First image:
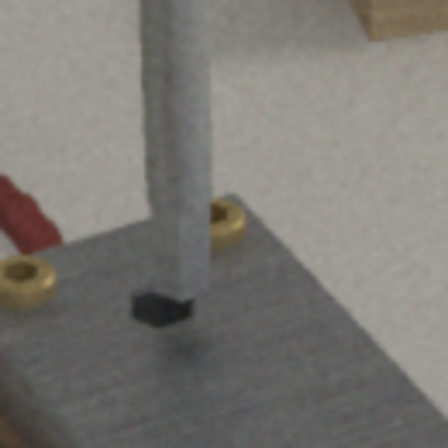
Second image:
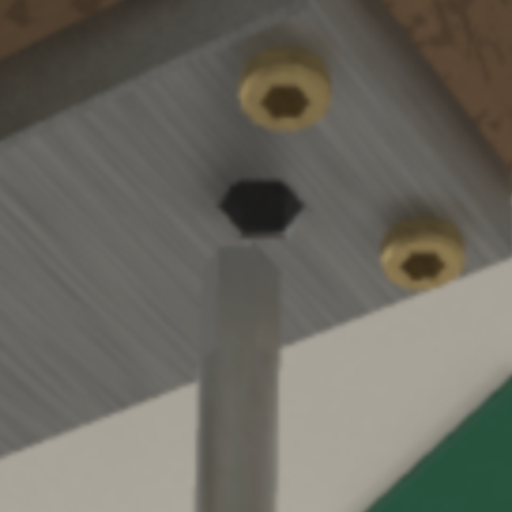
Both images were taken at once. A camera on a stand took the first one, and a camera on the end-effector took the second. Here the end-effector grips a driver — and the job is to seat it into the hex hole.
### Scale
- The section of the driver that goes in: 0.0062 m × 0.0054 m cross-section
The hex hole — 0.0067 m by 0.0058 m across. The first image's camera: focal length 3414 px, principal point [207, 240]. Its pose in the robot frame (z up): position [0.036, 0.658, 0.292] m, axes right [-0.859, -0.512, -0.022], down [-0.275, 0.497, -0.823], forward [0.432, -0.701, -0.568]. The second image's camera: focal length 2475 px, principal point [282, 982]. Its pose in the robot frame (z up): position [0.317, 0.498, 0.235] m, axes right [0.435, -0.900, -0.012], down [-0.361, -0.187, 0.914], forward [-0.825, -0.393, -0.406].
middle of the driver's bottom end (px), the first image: [182, 285]
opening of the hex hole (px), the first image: [160, 305]
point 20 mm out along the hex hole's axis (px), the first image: [154, 128]
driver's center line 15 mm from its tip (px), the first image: [178, 152]
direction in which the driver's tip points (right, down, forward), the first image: [0.02, 0.82, 0.57]
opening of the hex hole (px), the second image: [261, 210]
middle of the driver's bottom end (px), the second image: [241, 266]
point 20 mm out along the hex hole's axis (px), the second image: [257, 423]
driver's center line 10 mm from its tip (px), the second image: [239, 371]
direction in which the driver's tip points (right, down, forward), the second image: [0.01, -0.91, 0.41]
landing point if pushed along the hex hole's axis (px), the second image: [242, 230]
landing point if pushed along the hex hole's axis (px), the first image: [183, 315]
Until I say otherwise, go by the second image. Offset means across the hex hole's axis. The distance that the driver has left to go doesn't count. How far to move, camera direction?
2.3 mm toward the camera.
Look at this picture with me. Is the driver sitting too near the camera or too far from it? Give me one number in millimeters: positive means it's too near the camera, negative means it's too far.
-2.3 mm
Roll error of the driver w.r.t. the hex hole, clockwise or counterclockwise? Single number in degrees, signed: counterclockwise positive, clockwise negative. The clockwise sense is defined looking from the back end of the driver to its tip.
2
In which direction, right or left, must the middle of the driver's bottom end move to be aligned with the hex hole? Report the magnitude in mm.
1.4 mm right
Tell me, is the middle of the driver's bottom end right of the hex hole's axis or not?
no
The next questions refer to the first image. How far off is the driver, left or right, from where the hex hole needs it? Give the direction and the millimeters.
2.1 mm right
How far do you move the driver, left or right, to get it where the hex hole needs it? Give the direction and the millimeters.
2.1 mm left
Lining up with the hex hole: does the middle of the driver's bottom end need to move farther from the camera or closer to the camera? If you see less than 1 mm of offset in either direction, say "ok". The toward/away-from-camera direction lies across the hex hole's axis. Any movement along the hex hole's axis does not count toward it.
farther
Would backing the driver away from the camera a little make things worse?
No
